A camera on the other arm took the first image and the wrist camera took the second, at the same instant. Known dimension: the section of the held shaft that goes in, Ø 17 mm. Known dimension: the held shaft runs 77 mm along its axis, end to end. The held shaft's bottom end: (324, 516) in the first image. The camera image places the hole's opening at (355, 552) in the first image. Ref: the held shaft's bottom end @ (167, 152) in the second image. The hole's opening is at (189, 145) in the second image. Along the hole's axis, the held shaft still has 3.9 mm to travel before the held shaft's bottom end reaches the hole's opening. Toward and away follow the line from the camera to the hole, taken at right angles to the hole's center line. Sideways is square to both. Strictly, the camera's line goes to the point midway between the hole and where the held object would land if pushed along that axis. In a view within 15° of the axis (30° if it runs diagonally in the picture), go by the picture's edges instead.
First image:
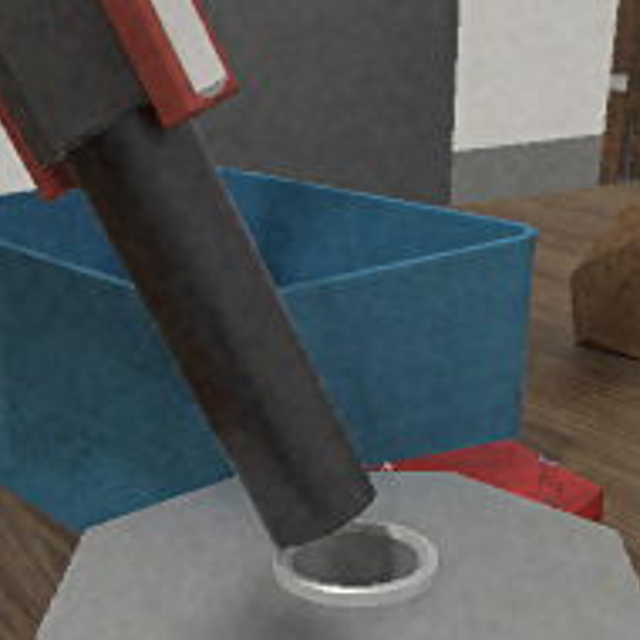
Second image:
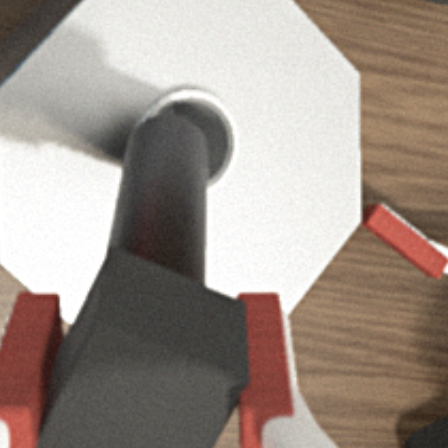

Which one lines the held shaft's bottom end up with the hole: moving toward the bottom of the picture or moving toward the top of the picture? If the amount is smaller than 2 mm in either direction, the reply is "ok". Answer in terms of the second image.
up
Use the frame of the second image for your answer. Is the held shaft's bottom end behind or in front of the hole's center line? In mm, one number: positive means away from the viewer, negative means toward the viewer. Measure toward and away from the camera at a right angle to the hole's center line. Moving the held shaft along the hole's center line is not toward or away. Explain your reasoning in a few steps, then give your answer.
The second image: tip at (167, 152), hole at (189, 145)
The first image: tip at (324, 516), hole at (355, 552)
Let g be the gap along the axis, d the offset away from the second image's camera, and s the offset downward in the second image
s ≈ 3.2 mm
In the second image it looks -3.6 mm out along the axis: 0.37 g + 0.93 d - 0.02 s = -3.6
In the first image it looks 5.3 mm out along the axis: 0.9 g - 0.41 d - 0.13 s = 5.3
Solving: g = 3.9 mm, d = -5.4 mm
Final answer: -5.4
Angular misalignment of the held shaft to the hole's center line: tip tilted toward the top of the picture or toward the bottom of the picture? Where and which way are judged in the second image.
up
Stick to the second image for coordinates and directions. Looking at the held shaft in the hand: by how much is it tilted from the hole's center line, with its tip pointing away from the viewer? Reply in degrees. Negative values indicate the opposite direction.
12
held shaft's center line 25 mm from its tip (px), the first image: (244, 363)
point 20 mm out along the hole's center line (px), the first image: (356, 420)
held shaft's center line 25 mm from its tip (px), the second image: (160, 212)
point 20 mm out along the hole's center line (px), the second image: (224, 161)
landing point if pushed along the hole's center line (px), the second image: (161, 149)
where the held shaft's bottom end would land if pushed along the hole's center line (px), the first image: (324, 540)
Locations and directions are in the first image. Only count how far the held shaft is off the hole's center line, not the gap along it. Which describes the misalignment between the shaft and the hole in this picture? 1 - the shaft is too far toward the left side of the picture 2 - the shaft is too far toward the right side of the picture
1
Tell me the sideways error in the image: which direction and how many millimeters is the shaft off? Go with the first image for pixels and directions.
Left, 4.6 mm
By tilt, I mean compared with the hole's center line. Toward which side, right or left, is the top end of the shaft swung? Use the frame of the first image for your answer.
left
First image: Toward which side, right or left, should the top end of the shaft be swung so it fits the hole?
right
